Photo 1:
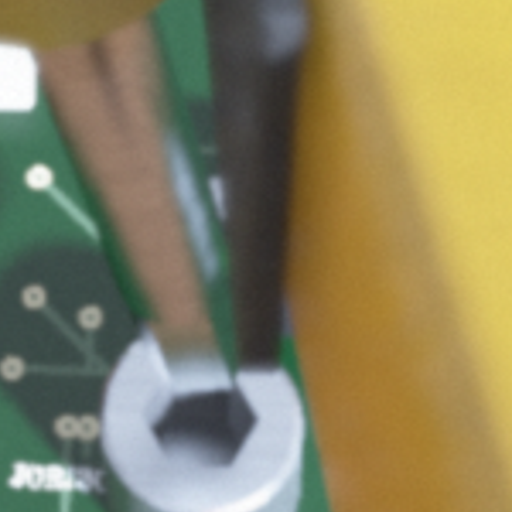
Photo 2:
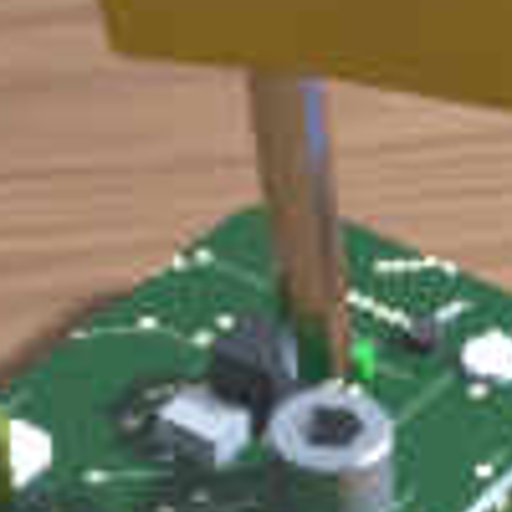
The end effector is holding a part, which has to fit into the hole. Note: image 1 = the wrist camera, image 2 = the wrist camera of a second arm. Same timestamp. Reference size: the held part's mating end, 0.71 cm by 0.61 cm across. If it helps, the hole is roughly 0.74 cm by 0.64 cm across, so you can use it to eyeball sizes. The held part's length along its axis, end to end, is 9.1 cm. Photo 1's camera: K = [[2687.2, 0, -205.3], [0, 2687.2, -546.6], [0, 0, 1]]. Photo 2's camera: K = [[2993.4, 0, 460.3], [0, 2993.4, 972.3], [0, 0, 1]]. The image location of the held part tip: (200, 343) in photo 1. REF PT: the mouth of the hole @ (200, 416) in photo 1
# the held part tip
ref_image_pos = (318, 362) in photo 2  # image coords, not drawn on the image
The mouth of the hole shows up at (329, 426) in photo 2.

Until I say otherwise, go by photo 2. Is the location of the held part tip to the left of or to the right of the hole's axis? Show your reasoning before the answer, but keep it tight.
Tip at (318, 362), hole at (329, 426)
Gap along the axis ≈ 7.2 mm
Pushed straight in, it lands at (318, 421)
Its miss has a component of 11.1 px to the left
Scale that way ≈ 10.09 px/mm
Offset = 11.1 / 10.09 = 1.1 mm
=> left

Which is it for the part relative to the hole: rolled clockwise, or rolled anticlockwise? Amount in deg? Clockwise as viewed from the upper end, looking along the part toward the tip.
anticlockwise, 3°

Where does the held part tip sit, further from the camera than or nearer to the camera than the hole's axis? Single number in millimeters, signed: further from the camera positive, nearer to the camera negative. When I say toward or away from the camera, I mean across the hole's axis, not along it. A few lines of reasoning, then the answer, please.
Photo 2: tip at (318, 362), hole at (329, 426)
Photo 1: tip at (200, 343), hole at (200, 416)
Let g be the gap along the axis, d the offset away from photo 2's camera, and s the offset to the right in photo 2
s ≈ -1.1 mm
In photo 2 it looks 6.1 mm out along the axis: 0.78 g + 0.63 d = 6.1
In photo 1 it looks 0.1 mm across the axis (right is positive): 0.81 d + 0.59 s = 0.1
Solving: g = 7.1 mm, d = 0.9 mm
=> 0.9

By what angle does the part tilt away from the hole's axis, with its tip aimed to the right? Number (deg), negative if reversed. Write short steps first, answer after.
Tip at (318, 362)
30 mm back along its center line: (290, 120)
If it were straight, that would be at (318, 93)
The difference has a component of 27.6 px to the left
At about 11.18 px/mm, that's 27.6 / 11.18 = 2.5 mm
Its upper end leans asin(2.5 / 30) = 5° that way, so its tip points to the right
=> 5

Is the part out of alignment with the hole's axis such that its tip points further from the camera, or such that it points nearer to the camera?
further

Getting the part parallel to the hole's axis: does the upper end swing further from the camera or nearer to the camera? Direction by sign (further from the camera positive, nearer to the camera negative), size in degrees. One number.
7

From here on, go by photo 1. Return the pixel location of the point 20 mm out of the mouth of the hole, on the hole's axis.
(199, 266)

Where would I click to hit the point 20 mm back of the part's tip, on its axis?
(145, 185)

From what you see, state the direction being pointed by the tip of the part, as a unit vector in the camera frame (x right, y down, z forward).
[0.26, 0.67, 0.69]

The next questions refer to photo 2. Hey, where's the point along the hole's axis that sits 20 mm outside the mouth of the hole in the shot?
(330, 258)

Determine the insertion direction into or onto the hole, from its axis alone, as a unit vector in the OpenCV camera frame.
[-0.04, 0.65, 0.76]

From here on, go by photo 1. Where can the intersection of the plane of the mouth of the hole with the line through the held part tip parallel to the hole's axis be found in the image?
(201, 394)

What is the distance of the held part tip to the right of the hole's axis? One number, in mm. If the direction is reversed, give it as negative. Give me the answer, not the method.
0.1

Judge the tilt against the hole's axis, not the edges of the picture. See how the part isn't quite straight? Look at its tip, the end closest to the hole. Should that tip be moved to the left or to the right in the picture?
Left

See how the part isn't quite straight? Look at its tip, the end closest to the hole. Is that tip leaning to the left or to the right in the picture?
Right
